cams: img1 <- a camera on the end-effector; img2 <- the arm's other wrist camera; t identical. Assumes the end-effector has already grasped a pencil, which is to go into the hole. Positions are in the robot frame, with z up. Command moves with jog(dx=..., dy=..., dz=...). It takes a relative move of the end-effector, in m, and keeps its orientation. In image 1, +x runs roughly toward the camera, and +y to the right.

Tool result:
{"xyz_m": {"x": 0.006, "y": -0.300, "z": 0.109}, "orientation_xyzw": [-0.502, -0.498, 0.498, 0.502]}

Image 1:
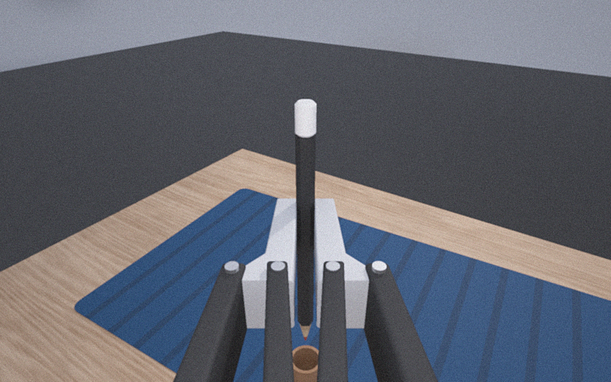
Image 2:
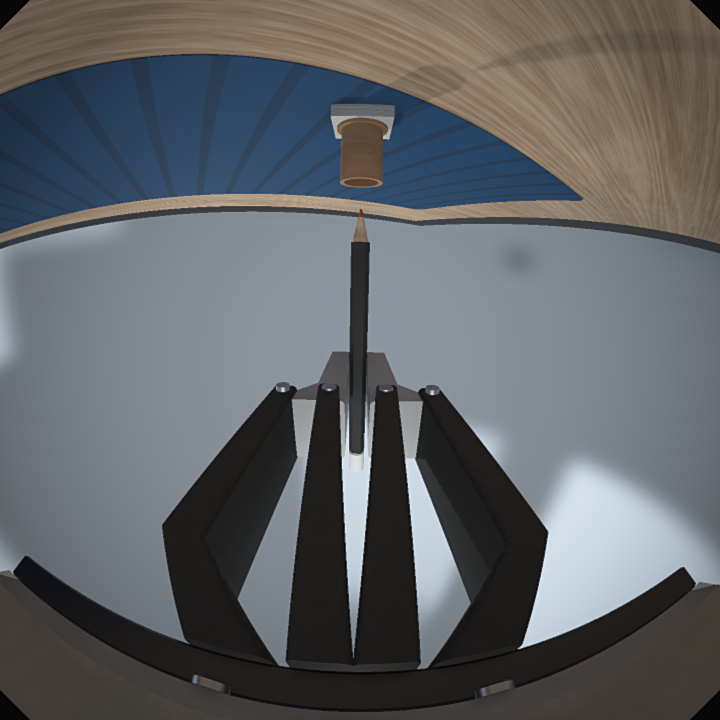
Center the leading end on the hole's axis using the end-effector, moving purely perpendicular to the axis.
jog(dx=0.003, dy=0.000, dz=0.000)
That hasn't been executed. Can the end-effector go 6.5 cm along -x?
jog(dx=-0.065, dy=0.000, dz=0.000)
